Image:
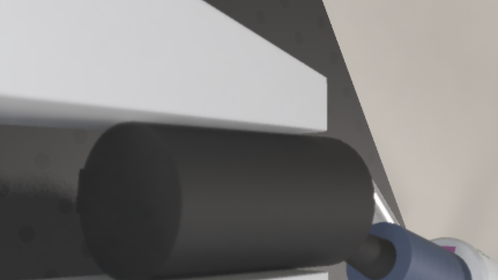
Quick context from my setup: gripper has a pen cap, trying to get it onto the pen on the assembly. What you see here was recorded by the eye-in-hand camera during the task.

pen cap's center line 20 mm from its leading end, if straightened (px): (219, 143)
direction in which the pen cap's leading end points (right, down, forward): [0.69, 0.01, 0.73]
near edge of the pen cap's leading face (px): (373, 224)
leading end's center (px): (323, 201)
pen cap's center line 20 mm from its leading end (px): (215, 201)
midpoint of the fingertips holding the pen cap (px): (282, 201)
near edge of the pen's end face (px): (342, 241)
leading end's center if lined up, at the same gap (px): (313, 225)
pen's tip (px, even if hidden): (333, 236)
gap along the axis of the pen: 4.4 mm
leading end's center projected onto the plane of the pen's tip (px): (343, 212)

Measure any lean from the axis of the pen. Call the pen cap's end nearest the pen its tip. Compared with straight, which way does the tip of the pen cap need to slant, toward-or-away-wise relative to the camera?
Toward the camera

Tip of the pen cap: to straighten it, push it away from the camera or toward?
Toward

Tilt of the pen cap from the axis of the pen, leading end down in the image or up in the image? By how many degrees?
up, 18°
